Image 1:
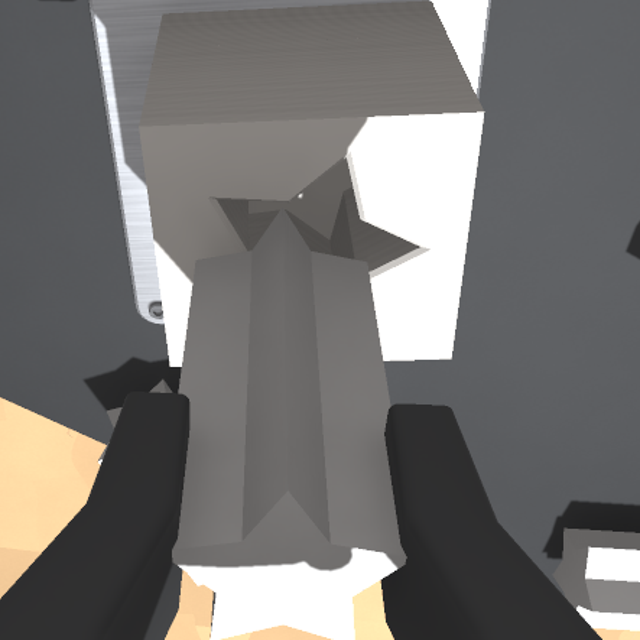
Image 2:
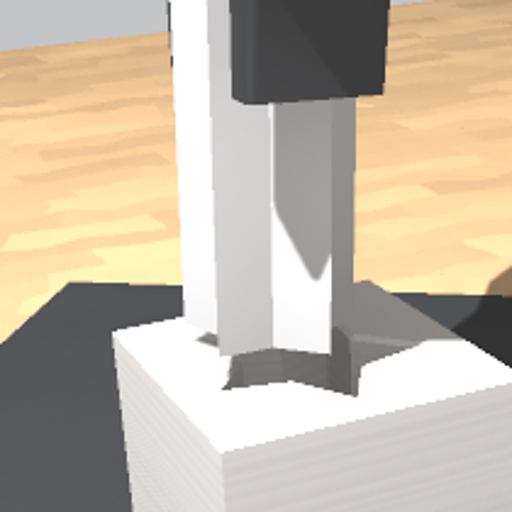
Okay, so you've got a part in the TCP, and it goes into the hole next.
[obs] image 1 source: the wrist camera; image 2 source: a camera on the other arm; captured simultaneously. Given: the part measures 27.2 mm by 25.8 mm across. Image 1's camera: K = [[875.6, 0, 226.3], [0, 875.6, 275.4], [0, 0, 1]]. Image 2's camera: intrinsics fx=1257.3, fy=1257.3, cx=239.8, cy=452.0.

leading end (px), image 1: [280, 283]
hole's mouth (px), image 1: [309, 253]
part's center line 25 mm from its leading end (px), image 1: [282, 387]
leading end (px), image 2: [270, 330]
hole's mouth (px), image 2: [305, 353]
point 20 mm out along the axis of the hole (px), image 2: [299, 229]
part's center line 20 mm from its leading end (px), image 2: [268, 204]
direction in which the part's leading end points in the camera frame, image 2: [0.02, 0.91, 0.42]
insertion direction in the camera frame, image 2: [0.06, 0.89, 0.46]
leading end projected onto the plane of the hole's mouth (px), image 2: [271, 347]
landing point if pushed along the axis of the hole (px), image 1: [280, 272]

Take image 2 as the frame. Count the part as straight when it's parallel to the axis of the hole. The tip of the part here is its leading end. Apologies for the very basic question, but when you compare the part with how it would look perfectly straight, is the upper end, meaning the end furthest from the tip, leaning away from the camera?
Yes

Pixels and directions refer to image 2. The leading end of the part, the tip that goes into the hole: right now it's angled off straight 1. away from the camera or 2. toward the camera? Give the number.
2

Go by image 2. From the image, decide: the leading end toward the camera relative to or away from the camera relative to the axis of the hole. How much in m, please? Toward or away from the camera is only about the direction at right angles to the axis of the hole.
away, 0.0030 m

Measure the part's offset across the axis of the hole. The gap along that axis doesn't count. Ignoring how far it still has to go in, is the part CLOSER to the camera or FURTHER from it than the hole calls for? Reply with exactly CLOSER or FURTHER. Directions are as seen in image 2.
FURTHER

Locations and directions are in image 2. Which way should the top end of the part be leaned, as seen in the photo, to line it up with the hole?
Left

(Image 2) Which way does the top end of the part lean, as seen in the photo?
Right

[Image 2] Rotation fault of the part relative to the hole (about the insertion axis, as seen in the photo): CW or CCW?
CCW

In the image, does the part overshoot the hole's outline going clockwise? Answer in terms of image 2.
No.

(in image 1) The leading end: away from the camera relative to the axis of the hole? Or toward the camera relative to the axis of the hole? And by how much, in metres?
away, 0.0034 m

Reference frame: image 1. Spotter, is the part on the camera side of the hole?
No
